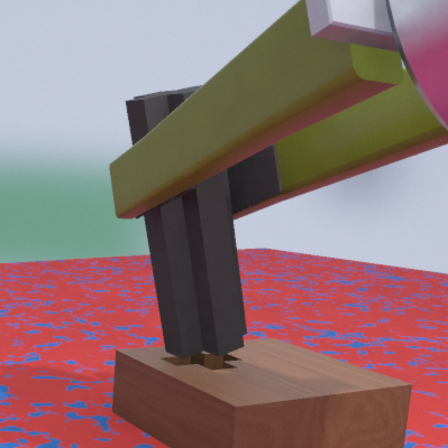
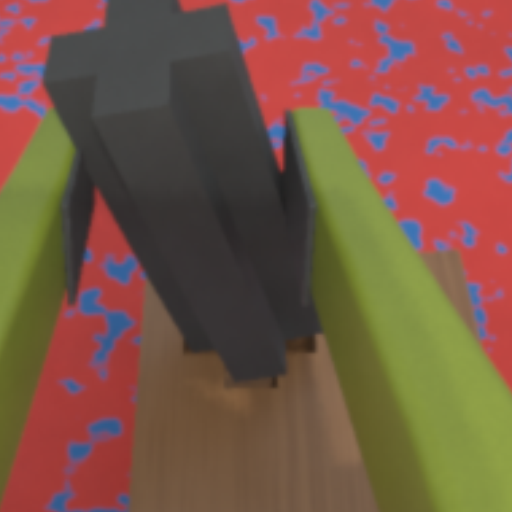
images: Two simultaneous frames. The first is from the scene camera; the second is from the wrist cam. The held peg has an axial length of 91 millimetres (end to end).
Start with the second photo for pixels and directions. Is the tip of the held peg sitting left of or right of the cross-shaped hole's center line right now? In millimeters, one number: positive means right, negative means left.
1.5
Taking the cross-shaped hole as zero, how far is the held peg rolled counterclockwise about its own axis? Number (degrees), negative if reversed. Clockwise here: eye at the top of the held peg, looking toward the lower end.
1
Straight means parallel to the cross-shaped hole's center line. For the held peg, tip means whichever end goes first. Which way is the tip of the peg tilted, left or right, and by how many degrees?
Right, 15 degrees
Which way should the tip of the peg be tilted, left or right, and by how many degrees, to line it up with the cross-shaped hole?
Left, 15 degrees
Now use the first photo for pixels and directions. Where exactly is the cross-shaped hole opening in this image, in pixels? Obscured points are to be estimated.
[201, 358]
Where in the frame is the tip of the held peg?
[206, 342]
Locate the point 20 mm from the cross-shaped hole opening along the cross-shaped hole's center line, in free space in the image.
[205, 306]
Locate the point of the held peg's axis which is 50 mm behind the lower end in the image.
[188, 212]
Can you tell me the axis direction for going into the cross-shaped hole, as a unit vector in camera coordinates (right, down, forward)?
[-0.06, 0.98, 0.20]
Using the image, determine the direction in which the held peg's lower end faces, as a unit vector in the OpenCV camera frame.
[0.16, 0.93, 0.33]
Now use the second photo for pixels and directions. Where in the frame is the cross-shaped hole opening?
[249, 333]
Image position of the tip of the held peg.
[257, 323]
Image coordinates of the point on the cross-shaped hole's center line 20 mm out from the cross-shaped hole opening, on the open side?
[254, 290]
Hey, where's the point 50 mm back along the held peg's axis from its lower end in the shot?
[201, 199]
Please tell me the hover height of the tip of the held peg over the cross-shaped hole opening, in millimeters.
6.4 mm
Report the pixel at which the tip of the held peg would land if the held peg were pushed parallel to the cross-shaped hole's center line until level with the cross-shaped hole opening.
[255, 336]
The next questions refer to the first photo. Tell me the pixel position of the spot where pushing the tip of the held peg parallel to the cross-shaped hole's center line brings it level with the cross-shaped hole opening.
[205, 359]
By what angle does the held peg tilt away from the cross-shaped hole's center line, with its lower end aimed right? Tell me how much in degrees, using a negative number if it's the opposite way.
12
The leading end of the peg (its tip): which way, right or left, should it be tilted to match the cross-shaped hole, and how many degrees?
Left, 12°
